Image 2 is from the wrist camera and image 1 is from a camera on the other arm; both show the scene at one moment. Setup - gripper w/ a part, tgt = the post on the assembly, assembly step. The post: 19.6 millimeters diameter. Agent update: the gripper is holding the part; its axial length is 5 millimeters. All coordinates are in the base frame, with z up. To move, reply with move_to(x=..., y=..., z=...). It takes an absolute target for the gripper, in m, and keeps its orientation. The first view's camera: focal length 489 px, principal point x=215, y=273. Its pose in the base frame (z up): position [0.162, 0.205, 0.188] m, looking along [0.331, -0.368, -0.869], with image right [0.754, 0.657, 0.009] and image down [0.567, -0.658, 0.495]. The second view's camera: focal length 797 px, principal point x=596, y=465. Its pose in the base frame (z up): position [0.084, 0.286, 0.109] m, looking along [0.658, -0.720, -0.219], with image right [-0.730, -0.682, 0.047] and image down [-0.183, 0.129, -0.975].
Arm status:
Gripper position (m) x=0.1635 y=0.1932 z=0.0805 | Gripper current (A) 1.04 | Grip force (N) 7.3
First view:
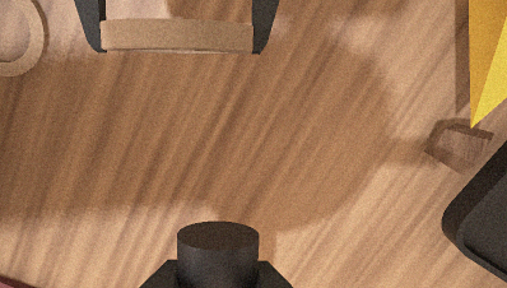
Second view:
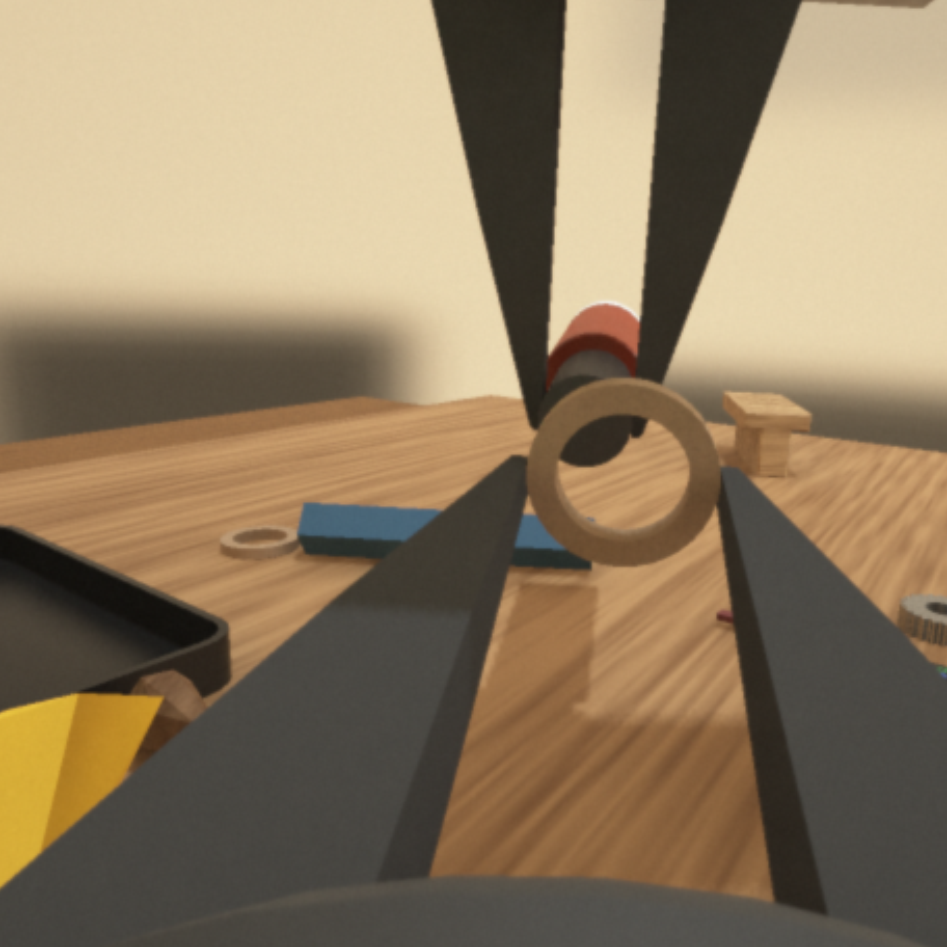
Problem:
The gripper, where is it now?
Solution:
x=0.1635 y=0.1932 z=0.0805
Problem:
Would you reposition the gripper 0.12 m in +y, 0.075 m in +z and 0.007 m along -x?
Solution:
move_to(x=0.1565, y=0.3132, z=0.1555)
